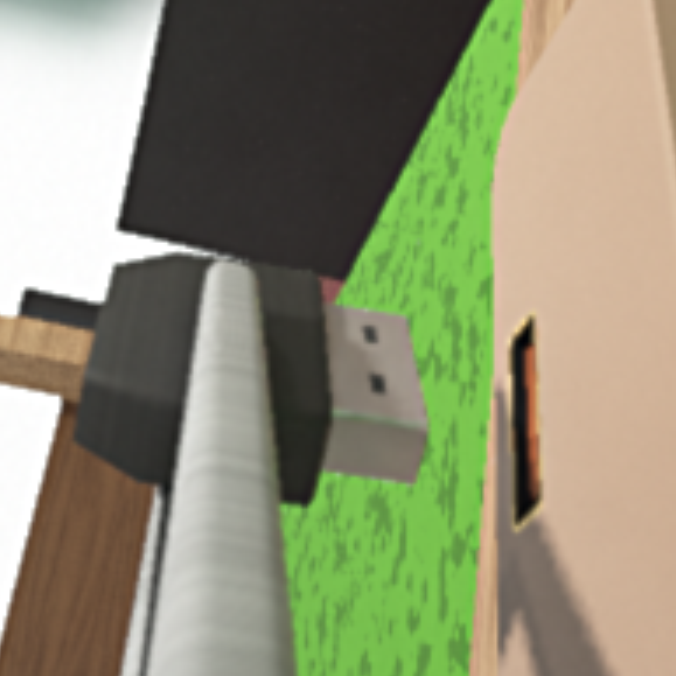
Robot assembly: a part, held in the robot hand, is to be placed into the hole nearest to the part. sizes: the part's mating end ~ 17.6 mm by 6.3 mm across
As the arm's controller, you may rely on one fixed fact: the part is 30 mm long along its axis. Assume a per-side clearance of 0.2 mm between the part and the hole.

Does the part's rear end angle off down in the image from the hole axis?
Yes
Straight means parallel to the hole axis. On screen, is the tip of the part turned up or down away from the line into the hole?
up
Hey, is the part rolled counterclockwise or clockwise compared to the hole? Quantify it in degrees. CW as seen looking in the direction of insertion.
Counterclockwise, 32 deg
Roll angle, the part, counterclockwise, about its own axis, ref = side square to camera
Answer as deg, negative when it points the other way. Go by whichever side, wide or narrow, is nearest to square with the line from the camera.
-34
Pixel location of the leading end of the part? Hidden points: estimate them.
(410, 394)
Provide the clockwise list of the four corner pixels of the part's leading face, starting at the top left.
(406, 312), (431, 426), (415, 489), (393, 367)
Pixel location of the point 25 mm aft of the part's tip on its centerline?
(144, 353)
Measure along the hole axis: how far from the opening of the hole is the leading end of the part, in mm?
11.1 mm
